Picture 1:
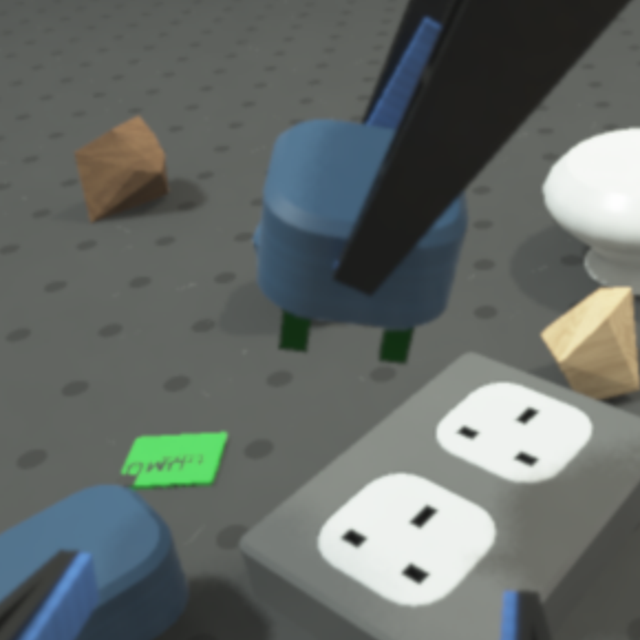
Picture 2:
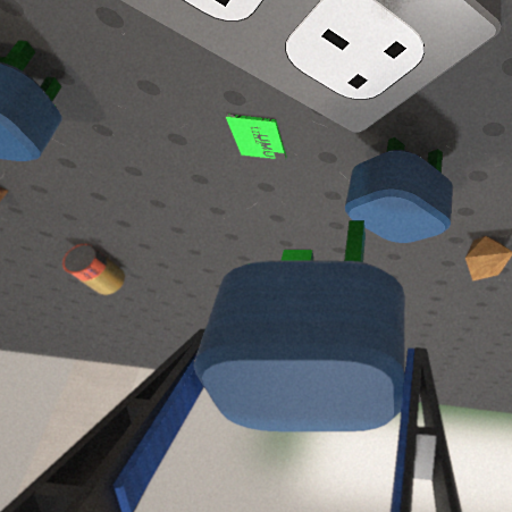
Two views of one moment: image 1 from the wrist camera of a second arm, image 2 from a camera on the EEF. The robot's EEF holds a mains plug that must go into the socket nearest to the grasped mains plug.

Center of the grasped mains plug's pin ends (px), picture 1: (345, 325)
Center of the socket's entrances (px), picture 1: (406, 533)
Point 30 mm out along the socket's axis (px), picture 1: (395, 450)
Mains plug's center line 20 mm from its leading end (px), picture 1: (357, 255)
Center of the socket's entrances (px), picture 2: (353, 51)
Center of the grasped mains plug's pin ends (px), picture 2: (326, 252)
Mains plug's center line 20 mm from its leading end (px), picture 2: (316, 315)
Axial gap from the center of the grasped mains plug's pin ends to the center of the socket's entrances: 72 mm
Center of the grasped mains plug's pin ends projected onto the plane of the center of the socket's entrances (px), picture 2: (364, 68)
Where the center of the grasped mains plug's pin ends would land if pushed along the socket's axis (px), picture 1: (379, 544)
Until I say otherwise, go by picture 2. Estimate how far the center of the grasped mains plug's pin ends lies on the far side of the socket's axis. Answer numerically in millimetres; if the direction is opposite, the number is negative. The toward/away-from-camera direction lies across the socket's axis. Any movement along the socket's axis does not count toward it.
6
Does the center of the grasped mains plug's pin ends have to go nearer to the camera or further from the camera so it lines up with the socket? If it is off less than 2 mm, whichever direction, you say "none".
Nearer
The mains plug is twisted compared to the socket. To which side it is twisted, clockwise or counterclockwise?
Counterclockwise
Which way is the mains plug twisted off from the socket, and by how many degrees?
Counterclockwise, 41°
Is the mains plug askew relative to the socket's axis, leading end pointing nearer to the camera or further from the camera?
Further
